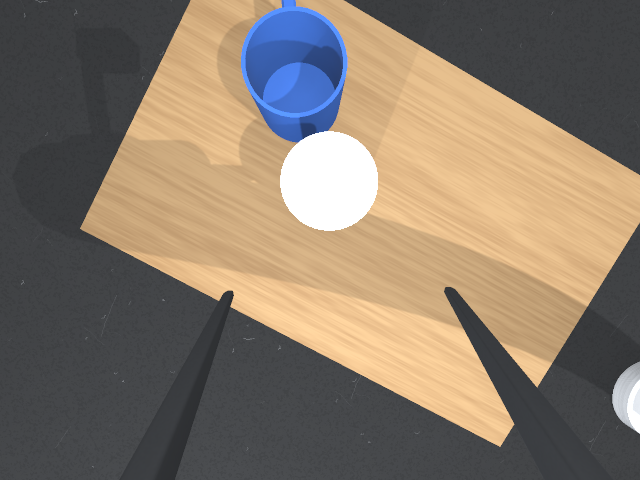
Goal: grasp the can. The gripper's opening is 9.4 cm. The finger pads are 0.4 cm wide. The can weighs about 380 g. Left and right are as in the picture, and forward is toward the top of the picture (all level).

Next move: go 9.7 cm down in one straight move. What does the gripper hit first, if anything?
Nothing
